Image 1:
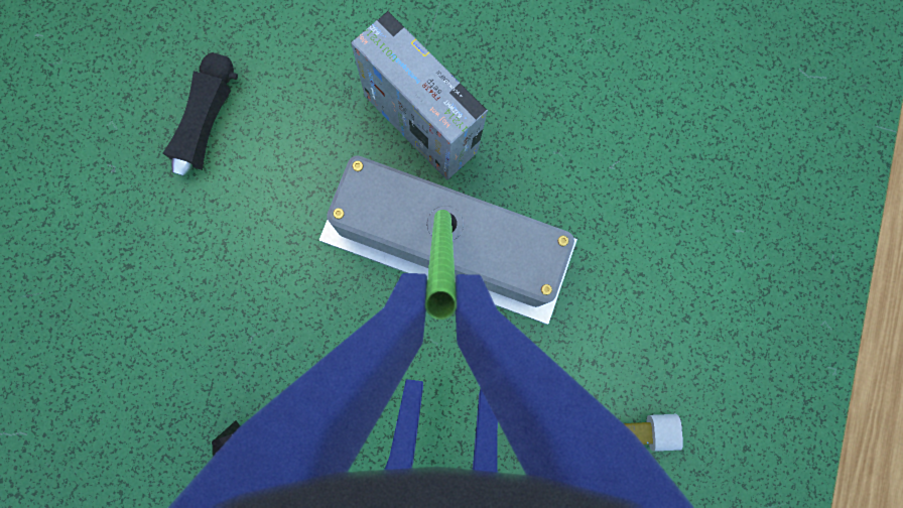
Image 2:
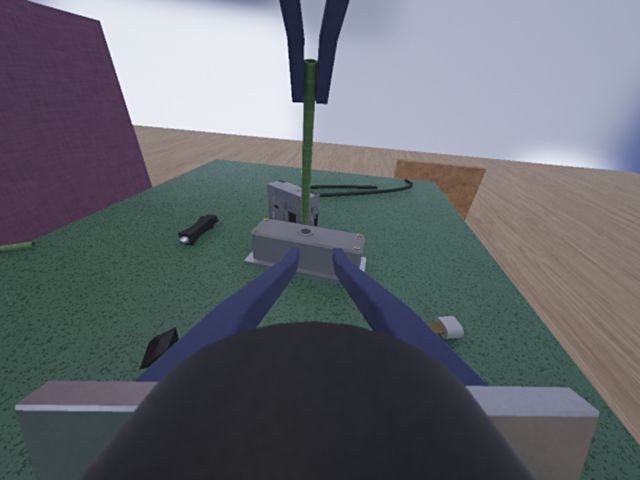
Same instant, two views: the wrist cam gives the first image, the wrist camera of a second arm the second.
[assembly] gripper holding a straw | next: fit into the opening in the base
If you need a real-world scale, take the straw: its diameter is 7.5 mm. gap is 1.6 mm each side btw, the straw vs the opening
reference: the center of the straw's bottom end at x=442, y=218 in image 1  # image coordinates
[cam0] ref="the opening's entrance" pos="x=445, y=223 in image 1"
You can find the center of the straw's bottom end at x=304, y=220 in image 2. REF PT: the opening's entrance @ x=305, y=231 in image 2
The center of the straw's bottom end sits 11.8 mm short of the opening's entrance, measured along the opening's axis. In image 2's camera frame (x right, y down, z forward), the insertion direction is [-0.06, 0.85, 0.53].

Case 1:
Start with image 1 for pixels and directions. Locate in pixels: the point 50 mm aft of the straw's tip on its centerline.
x=442, y=239
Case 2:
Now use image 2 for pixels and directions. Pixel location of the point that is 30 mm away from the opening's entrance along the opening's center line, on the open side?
x=306, y=203
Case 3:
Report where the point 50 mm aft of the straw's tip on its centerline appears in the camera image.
x=306, y=179
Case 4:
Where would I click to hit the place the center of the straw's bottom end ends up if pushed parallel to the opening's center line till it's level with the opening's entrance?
x=304, y=231
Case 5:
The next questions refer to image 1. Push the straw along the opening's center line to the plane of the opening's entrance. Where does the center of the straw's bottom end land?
x=442, y=223
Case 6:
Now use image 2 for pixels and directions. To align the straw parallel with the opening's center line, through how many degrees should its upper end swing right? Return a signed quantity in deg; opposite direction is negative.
0
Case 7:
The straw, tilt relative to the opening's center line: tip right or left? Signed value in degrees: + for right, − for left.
0
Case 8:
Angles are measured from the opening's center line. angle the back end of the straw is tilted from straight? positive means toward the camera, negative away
+21°
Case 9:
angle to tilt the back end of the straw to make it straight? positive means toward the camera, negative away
-21°
